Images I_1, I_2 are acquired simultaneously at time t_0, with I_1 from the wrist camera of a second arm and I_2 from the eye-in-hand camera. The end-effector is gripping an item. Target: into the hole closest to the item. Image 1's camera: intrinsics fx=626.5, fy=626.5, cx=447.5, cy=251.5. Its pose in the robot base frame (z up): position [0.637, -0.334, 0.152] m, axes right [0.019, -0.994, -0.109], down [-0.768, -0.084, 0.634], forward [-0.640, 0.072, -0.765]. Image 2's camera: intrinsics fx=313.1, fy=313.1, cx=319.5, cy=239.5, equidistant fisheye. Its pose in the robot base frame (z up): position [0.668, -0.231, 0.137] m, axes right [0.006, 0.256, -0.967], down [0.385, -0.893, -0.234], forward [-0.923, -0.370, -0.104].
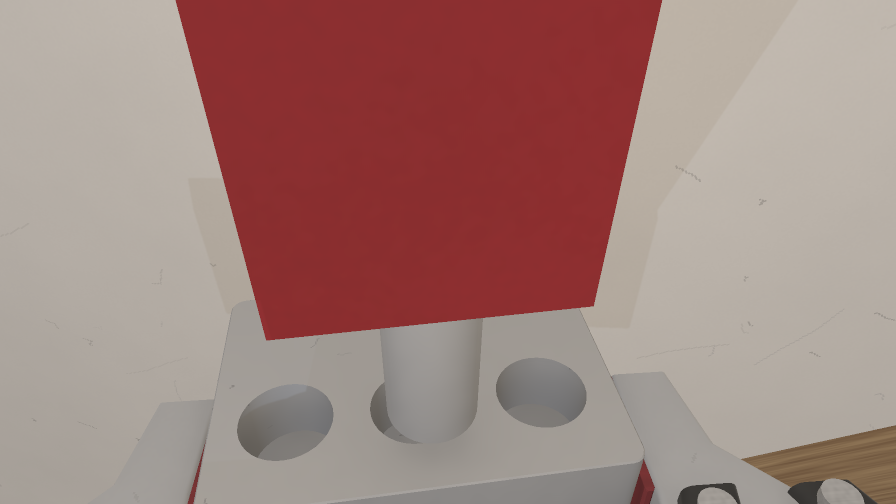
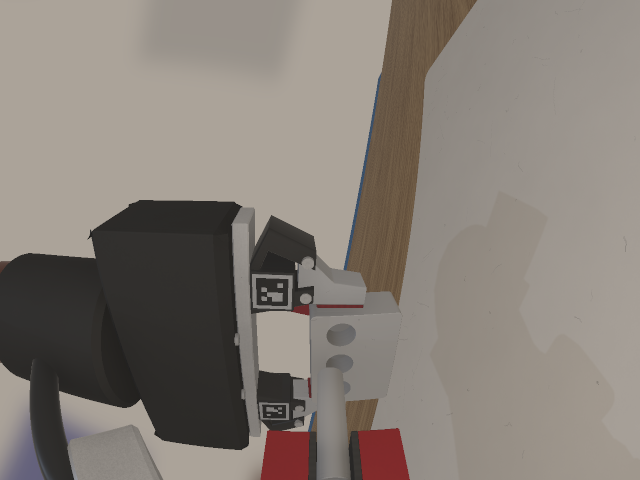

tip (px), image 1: (432, 403)
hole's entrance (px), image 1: (416, 405)
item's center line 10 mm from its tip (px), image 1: (431, 349)
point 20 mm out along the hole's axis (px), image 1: (410, 289)
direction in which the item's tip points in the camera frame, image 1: [-0.01, 0.76, 0.65]
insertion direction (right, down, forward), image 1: [0.00, 0.80, 0.60]
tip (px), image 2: (330, 376)
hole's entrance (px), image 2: (339, 364)
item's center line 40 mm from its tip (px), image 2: (332, 456)
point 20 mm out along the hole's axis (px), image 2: (345, 398)
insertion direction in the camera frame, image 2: [-0.06, -0.37, 0.93]
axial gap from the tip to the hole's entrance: 5.4 mm
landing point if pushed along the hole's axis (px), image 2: (329, 367)
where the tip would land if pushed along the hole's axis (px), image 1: (432, 431)

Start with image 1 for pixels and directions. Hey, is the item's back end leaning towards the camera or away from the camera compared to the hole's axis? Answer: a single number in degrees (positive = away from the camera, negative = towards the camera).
-4

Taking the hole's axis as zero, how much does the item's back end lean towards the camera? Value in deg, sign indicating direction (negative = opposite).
4

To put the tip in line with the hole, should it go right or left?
left

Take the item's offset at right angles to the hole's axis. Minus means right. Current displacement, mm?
-2.0 mm

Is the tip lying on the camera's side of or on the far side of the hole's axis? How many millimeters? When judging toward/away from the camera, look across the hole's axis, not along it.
camera's side, 4.4 mm

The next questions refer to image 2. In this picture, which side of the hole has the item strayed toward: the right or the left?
It has strayed toward the left.

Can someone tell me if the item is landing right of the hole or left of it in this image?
It's landing left of it.
